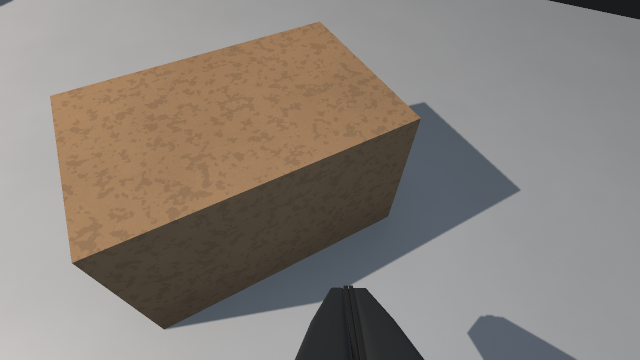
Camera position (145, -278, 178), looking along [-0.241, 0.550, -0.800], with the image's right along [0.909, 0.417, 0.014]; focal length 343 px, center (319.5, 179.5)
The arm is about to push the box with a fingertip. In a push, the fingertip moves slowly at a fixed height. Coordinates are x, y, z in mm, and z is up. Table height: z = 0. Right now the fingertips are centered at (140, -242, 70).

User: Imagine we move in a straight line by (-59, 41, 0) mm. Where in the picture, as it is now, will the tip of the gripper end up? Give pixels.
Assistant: (252, 150)

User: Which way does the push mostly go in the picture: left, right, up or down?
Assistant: up

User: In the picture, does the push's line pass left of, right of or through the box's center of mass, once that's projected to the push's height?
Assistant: Through it

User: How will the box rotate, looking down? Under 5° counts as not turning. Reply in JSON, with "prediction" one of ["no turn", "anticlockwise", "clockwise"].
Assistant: {"prediction": "no turn"}

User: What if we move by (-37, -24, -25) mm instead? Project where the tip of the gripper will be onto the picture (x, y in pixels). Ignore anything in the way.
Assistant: (222, 338)

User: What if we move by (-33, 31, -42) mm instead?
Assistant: (301, 239)
